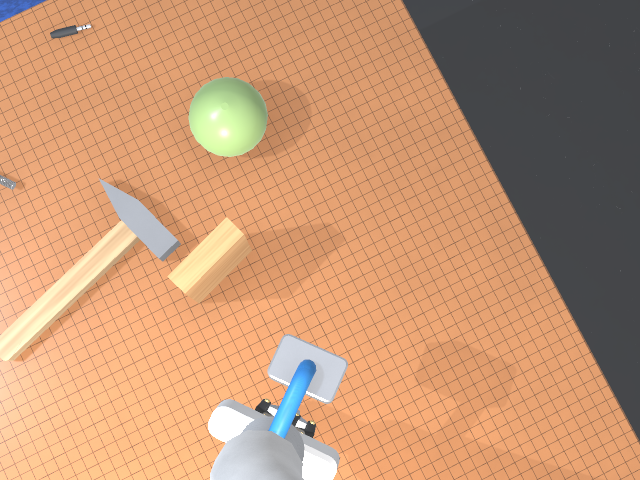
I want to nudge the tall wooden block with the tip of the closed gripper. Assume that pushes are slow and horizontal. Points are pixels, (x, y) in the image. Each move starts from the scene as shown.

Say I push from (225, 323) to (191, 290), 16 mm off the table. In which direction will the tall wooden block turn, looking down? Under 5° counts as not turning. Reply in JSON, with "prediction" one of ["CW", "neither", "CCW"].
{"prediction": "CW"}

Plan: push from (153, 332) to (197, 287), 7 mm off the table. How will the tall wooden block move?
It slides along with almost no turn.

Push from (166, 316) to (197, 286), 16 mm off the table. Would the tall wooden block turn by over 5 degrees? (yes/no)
no
